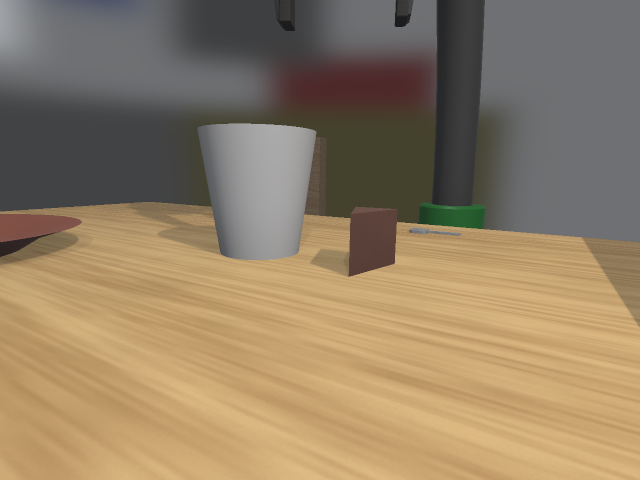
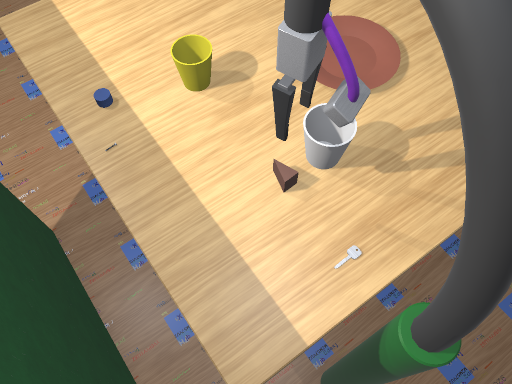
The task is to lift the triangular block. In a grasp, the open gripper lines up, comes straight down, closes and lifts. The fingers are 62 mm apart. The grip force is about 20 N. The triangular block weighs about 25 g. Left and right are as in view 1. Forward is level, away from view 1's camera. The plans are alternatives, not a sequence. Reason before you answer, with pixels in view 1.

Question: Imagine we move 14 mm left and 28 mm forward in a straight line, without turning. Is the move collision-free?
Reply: Path of the gripper's tip: (343, 24) to (319, 40)
Height above the table: 151 mm to 151 mm
Nothing is in the way.
Answer: Yes

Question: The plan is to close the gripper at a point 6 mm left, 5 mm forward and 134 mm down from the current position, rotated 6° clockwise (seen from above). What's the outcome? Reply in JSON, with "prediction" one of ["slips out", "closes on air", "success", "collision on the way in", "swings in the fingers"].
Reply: Open fingertips: (285, 237) and (373, 243)
Their height above the table: 17 mm
Way in: a finger hits the cup at (272, 126).
Answer: {"prediction": "collision on the way in"}

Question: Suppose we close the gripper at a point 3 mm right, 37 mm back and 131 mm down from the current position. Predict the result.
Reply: Open fingertips: (292, 246) and (401, 250)
Their height above the table: 20 mm
Way in: clear.
Between the pads: nothing. They close 5 mm to the side of it.
Answer: The fingers miss it, and close on air.
